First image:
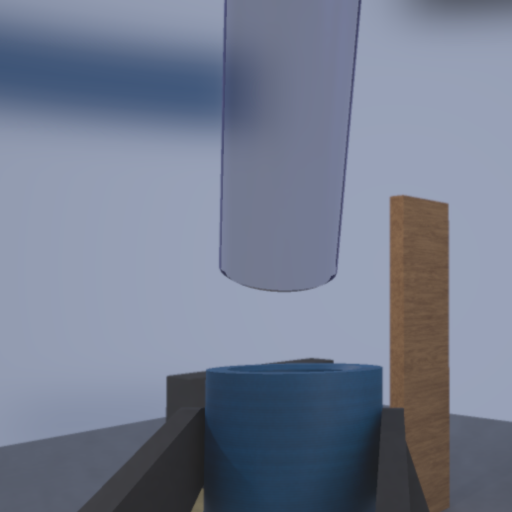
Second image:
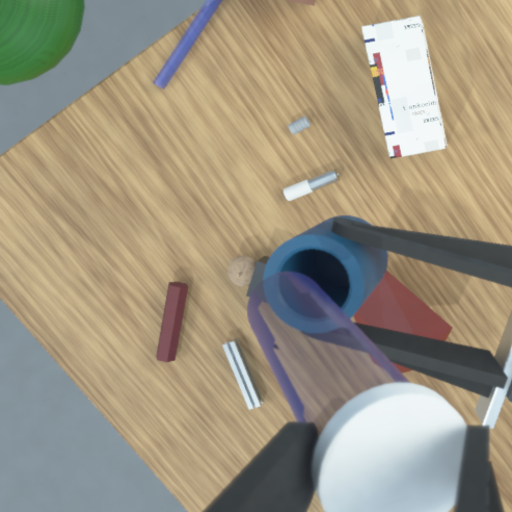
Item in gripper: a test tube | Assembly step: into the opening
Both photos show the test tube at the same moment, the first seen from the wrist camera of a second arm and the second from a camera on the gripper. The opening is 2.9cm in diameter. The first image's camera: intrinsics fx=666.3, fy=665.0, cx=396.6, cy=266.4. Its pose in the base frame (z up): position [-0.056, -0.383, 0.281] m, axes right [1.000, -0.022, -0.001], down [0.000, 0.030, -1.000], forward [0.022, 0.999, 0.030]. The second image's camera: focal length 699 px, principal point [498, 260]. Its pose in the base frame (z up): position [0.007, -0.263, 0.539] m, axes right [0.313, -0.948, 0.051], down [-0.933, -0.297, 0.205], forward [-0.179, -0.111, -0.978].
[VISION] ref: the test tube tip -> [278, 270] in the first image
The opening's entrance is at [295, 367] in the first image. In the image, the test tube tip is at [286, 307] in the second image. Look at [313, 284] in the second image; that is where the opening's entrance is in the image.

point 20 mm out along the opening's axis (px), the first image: [296, 282]
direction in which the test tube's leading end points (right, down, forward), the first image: [-0.11, 0.93, 0.36]
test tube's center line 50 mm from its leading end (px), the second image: [316, 350]
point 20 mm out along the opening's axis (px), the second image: [299, 296]
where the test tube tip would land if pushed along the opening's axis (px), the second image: [303, 293]
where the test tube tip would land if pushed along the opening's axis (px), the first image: [277, 367]
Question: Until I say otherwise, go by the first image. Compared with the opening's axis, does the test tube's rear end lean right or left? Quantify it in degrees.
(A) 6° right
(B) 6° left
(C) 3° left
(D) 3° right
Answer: D
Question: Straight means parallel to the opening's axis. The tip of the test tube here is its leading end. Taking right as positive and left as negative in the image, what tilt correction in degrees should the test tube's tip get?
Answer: 3°
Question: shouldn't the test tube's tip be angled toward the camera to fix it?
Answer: yes
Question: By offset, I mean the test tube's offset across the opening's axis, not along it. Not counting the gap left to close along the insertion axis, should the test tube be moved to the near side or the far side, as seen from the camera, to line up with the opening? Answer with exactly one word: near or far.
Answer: near
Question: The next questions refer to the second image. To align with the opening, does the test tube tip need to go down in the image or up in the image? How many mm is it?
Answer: up, 4 mm
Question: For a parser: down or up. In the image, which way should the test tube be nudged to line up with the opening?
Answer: up
